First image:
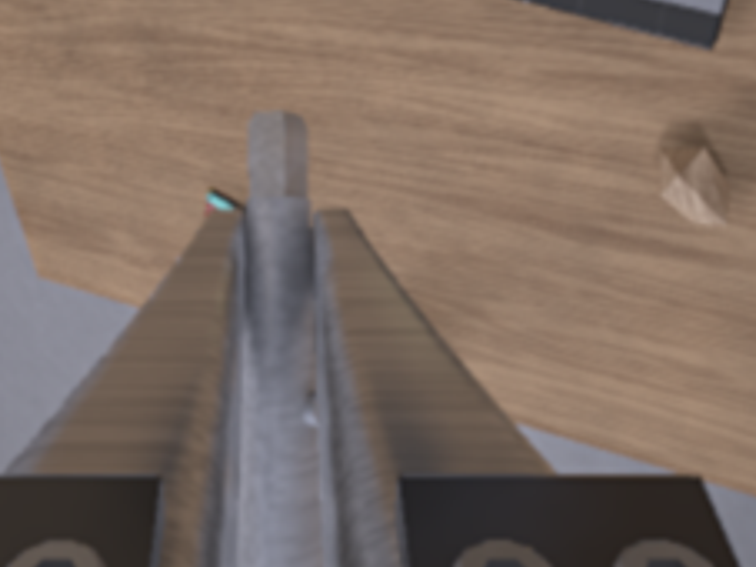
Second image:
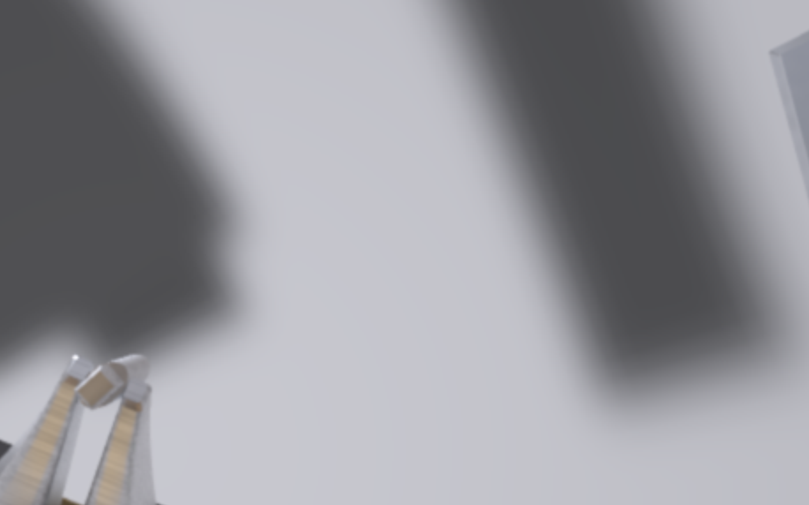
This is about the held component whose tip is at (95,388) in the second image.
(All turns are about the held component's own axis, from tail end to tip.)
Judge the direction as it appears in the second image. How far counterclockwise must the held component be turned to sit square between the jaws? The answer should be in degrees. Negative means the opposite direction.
27
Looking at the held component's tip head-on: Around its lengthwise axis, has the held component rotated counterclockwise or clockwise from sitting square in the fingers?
clockwise
